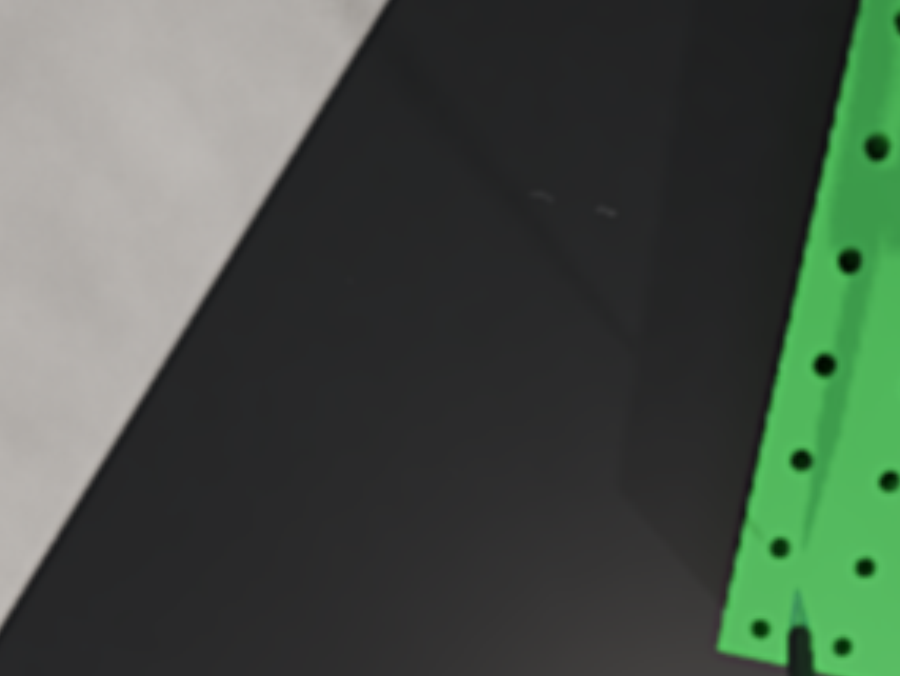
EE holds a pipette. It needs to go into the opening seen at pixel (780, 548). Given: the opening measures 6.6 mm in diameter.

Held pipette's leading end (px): (797, 591)
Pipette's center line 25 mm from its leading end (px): (799, 624)
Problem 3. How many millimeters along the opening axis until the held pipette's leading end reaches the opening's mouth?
Unclear from nearly end-on: probably 3 to 27 mm. A look from the side would settle it.
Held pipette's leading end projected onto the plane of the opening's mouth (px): (796, 581)
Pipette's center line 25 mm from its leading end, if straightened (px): (799, 621)
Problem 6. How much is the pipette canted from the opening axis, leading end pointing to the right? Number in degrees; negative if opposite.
0
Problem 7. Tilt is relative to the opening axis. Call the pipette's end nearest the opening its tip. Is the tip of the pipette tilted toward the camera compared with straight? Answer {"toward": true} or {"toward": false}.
{"toward": true}
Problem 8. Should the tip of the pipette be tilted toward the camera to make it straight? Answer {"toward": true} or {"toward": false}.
{"toward": false}
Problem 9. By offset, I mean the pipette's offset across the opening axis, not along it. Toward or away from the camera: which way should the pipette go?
Toward the camera
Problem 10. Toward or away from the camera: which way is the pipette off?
Away from the camera
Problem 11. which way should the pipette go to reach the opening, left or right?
left
